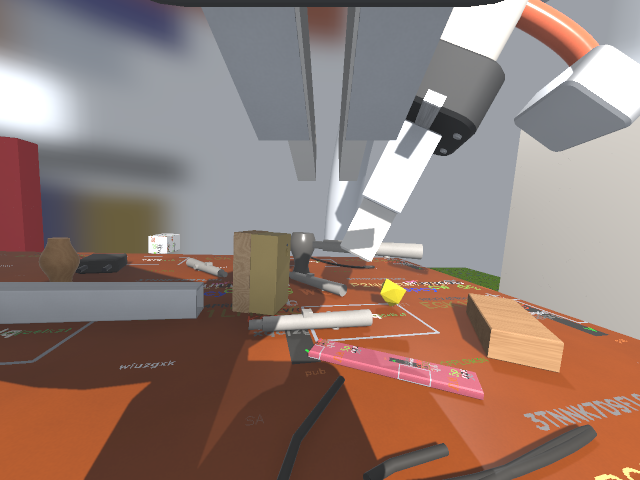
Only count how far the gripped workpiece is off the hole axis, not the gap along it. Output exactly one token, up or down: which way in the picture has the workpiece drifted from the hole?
up
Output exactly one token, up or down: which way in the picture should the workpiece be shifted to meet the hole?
down
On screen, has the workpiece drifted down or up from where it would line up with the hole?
Up
